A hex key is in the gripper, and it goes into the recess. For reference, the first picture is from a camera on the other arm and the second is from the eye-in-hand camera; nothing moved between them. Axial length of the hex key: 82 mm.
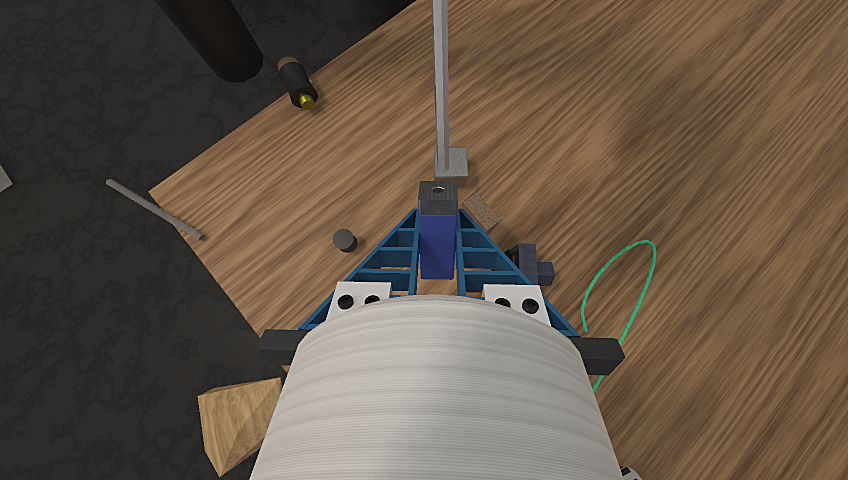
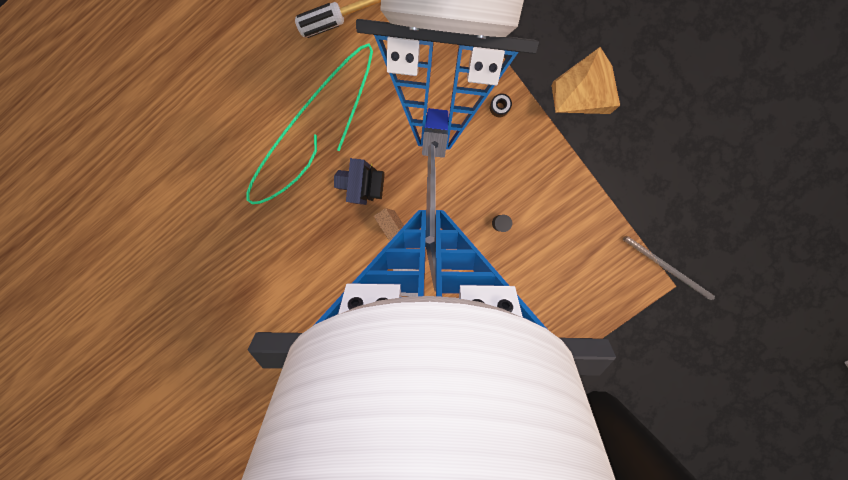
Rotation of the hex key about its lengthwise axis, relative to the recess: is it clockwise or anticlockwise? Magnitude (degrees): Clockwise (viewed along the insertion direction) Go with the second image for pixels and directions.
Hard to tell from this view: somewhere between 6° anticlockwise and 41° anticlockwise. A closer look or another angle would help.
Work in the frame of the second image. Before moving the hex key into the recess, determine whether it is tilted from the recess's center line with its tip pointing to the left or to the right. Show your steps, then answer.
Tip at [431, 147]
50 mm back along its center line: [431, 198]
If it were straight, that would be at [426, 197]
The difference has a component of 4.8 px to the right
At about 2.22 px/mm, that's 4.8 / 2.22 = 2.2 mm
Its back end leans asin(2.2 / 50) = 3° that way, so its tip points to the left
Answer: Left
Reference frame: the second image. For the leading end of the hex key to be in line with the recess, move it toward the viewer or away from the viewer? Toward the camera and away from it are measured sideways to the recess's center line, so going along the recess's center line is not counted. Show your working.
The second image: tip at [431, 147], recess at [434, 145]
The first image: tip at [443, 169], recess at [438, 189]
Let g be the gap along the axis, d the offset away from the second image's camera, and s the offset to the right in the second image
s ≈ -1.6 mm
In the second image it looks 1.4 mm out along the axis: 0.43 g + 0.9 d + 0.01 s = 1.4
In the first image it looks 6.9 mm out along the axis: 0.89 g + 0.46 d - 0.01 s = 6.9
Solving: g = 9.2 mm, d = -2.8 mm
Answer: Away
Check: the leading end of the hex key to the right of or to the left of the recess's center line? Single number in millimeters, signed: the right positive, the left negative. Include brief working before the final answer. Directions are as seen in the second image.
Tip at [431, 147], recess at [434, 145]
Gap along the axis ≈ 9.3 mm
Pushed straight in, it lands at [432, 140]
Its miss has a component of 2.7 px to the left
Scale that way ≈ 1.67 px/mm
Offset = 2.7 / 1.67 = 1.6 mm
Answer: -1.6
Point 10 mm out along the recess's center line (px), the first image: [438, 164]
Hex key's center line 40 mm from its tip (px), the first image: [439, 26]
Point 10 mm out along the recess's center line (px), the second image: [433, 152]
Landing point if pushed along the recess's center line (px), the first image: [442, 193]
